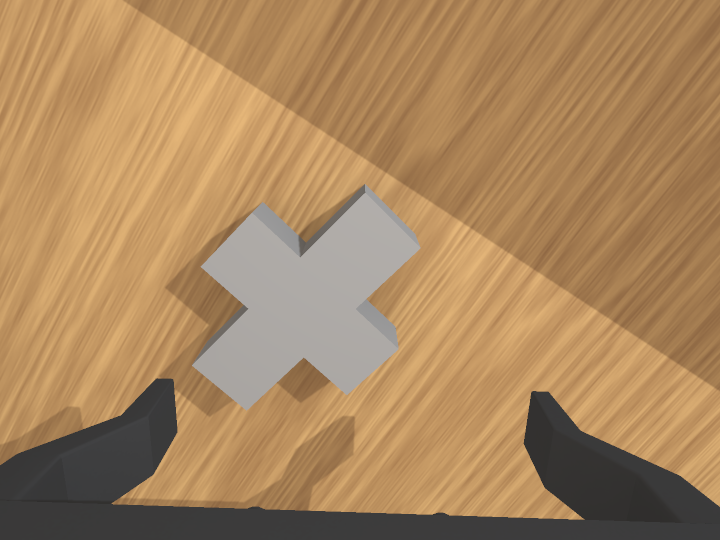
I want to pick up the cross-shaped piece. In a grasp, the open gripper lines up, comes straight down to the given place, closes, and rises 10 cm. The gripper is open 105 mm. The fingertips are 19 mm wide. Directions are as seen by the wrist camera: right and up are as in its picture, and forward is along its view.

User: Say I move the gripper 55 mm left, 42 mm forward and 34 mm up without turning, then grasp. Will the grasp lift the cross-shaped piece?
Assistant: No

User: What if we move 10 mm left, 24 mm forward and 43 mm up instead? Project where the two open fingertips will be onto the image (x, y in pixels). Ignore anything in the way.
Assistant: [170, 261] and [476, 272]

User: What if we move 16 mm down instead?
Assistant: [175, 458] and [527, 470]

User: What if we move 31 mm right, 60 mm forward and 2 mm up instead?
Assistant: [300, 364] and [555, 373]

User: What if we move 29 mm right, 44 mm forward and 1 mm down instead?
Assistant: [292, 380] and [568, 389]

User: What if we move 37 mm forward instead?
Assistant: [210, 380] and [495, 390]

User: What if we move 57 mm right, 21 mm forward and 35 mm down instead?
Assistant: [366, 493] and [675, 503]
